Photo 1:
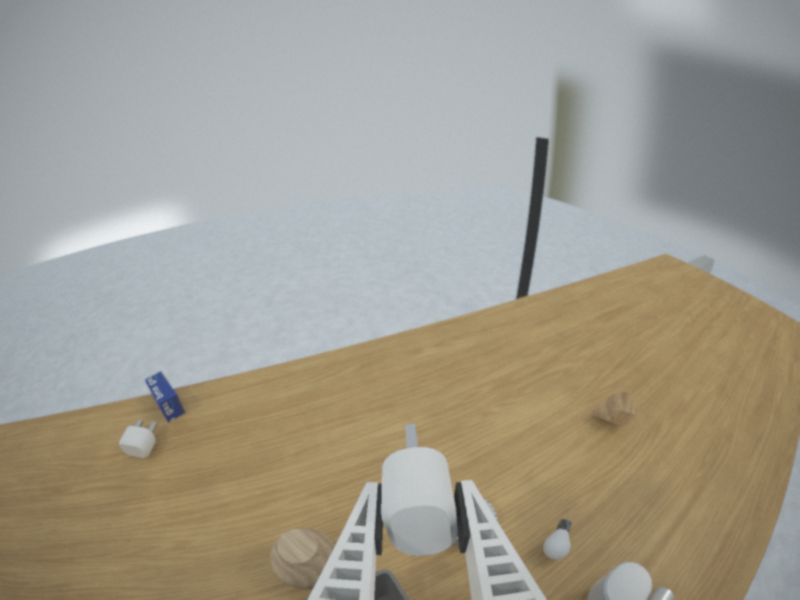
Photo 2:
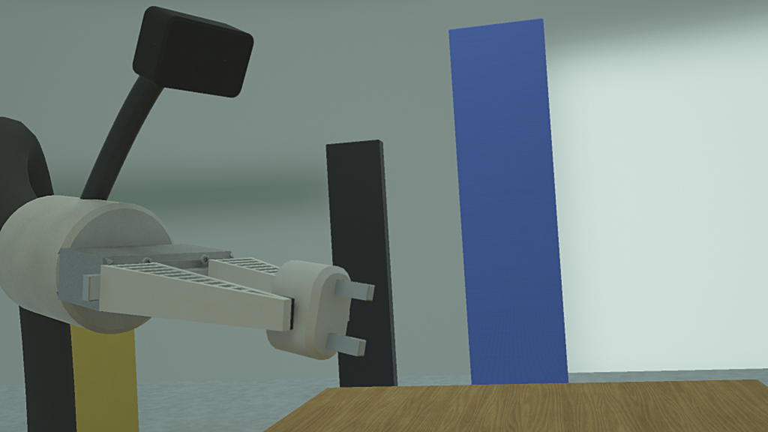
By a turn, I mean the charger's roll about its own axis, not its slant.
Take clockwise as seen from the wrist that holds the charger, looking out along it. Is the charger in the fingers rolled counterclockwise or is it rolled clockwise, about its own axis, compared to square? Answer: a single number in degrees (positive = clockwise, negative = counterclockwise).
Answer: -9
